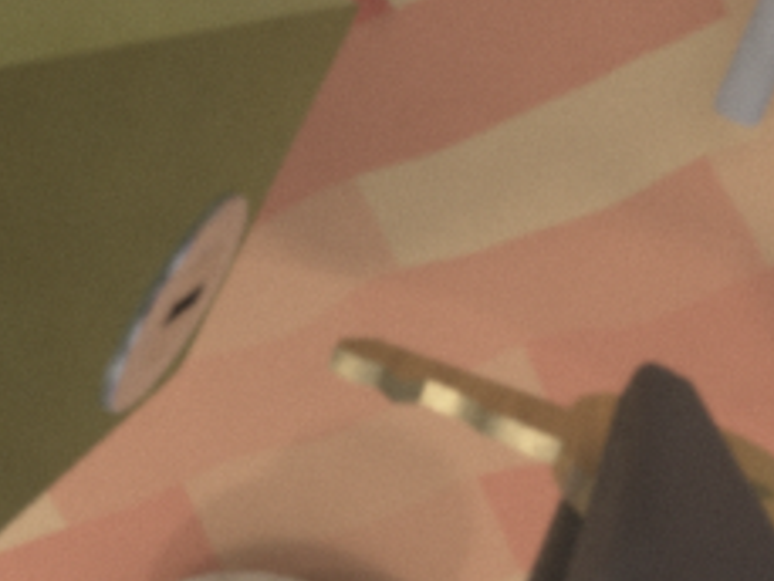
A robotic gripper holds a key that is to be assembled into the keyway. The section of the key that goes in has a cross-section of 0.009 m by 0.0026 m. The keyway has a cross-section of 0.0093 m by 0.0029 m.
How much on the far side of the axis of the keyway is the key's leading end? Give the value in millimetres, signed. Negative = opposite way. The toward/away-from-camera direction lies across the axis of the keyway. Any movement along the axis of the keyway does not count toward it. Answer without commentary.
-1

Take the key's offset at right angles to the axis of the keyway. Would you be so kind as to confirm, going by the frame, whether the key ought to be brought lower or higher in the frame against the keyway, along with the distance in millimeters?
Lower, 3 mm

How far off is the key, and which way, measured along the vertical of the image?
3 mm toward the top

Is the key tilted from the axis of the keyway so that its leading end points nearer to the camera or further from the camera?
further

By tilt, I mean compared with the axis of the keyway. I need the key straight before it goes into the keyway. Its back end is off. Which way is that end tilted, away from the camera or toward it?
Toward the camera.

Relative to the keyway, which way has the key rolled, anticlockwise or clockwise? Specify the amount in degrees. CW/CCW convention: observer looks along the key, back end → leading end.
anticlockwise, 1.1°

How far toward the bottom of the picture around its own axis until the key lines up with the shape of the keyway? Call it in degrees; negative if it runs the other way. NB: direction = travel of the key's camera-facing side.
-1.1

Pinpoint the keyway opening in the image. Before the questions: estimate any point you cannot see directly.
(184, 304)

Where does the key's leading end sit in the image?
(334, 353)

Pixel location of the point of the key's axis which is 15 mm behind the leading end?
(472, 403)

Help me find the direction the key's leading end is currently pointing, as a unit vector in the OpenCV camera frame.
[-0.94, -0.35, -0.05]

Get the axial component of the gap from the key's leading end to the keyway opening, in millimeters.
16 mm

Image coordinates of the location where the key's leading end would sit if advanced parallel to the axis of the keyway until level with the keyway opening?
(195, 281)

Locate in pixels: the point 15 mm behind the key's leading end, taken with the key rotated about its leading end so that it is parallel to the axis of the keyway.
(464, 420)

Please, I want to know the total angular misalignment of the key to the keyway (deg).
9.2°
